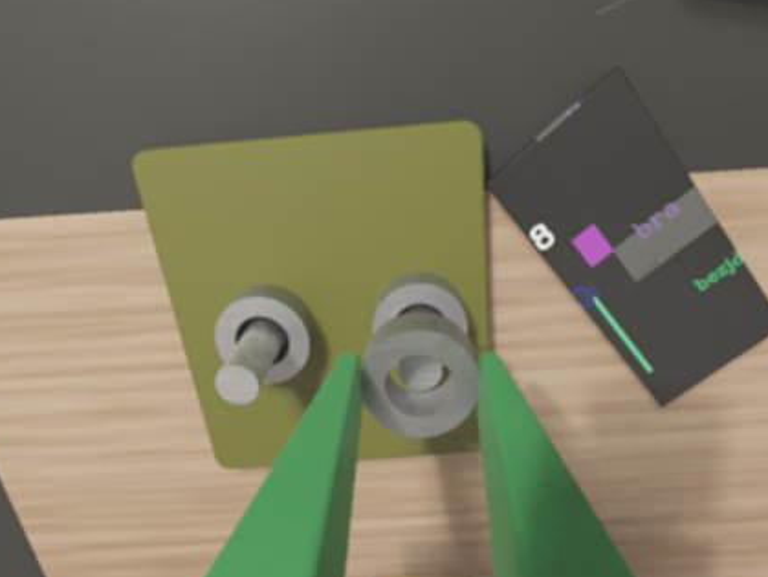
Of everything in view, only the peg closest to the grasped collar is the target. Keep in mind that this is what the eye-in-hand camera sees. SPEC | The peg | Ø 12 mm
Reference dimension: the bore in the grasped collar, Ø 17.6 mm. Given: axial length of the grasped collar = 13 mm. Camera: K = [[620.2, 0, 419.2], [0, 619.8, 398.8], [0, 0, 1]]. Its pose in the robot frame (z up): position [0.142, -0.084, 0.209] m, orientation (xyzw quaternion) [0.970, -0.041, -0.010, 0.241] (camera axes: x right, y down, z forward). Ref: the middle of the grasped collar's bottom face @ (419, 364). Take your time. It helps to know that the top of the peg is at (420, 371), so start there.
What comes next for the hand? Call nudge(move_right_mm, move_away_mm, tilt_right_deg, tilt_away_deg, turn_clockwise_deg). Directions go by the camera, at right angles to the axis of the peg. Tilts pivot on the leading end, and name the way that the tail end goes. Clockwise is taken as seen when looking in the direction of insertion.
nudge(0.1, 2.7, 0, 0, 0)

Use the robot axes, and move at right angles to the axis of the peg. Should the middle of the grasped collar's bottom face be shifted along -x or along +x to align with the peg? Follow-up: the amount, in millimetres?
0 mm

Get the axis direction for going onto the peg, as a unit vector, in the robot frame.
[0.00, 0.00, -1.00]

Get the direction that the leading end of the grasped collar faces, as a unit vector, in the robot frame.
[0.01, 0.00, -1.00]

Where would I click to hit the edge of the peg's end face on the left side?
(398, 371)

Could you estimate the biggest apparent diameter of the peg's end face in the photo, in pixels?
44 px

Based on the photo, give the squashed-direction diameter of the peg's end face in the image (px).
39 px

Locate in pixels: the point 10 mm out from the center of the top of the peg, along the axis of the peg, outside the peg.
(420, 387)

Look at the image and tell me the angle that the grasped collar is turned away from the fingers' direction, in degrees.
9°

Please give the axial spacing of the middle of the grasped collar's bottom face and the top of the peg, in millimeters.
1 mm

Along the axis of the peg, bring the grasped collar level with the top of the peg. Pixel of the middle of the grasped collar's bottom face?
(419, 362)

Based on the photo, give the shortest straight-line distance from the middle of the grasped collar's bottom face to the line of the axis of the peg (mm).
3 mm
